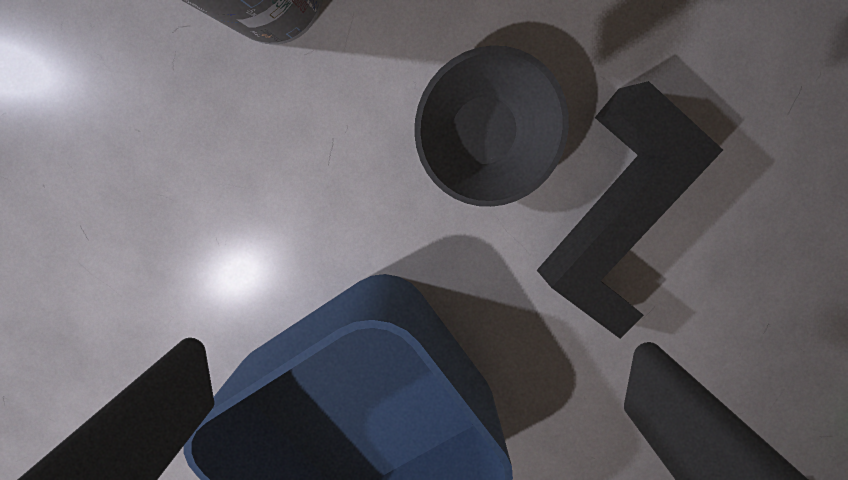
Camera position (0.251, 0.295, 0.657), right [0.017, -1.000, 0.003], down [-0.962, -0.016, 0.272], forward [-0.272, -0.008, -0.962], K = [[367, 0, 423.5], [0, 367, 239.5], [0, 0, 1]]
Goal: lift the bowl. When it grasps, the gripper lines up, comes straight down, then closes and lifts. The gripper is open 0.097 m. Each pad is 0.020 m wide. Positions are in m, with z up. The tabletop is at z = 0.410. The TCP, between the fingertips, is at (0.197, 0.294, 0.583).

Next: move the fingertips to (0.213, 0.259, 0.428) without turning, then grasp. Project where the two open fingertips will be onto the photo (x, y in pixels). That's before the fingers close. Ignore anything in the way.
(401, 198) and (555, 200)

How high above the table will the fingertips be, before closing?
0.018 m

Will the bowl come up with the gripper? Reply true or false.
false
